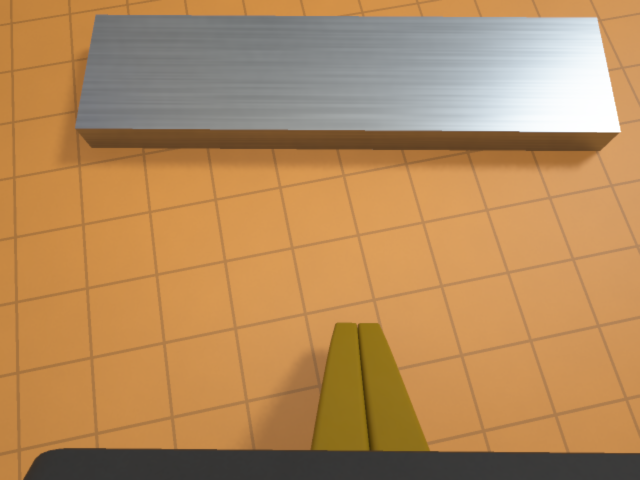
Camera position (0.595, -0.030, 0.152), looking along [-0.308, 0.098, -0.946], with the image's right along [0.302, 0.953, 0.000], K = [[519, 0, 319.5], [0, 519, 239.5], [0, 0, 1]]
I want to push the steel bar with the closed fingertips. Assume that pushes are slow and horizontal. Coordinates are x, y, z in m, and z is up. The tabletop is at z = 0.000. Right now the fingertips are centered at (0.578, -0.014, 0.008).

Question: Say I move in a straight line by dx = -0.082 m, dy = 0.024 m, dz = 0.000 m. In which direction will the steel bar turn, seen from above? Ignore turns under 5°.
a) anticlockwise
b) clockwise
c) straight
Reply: c

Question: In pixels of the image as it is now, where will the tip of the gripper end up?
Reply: (345, 75)

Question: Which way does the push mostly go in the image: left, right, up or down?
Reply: up

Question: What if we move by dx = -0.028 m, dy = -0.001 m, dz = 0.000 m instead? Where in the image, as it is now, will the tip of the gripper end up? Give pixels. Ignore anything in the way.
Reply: (321, 246)
